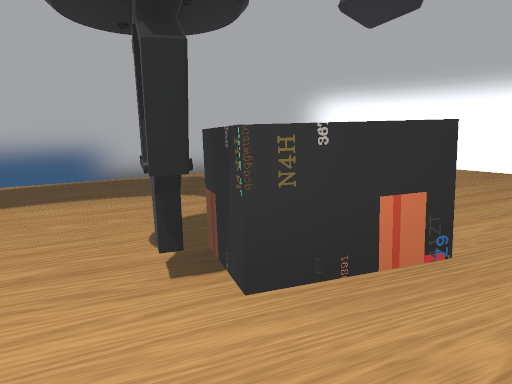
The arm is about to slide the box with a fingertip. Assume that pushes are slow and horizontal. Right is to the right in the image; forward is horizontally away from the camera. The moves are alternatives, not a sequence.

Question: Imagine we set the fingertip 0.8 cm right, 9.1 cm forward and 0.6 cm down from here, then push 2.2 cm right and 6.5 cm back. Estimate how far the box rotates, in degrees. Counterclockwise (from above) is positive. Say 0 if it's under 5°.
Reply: 41

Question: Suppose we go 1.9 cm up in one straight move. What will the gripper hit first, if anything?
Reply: Nothing

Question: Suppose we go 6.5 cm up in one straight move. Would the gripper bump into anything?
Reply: No

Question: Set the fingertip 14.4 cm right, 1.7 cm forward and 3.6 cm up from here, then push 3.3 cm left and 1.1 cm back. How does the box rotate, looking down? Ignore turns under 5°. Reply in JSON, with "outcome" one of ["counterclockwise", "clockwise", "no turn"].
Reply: {"outcome": "clockwise"}

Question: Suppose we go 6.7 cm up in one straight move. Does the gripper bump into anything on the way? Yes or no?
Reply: No

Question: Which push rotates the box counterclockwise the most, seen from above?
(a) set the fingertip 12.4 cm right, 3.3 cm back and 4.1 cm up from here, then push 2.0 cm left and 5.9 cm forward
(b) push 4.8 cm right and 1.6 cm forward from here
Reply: (a)
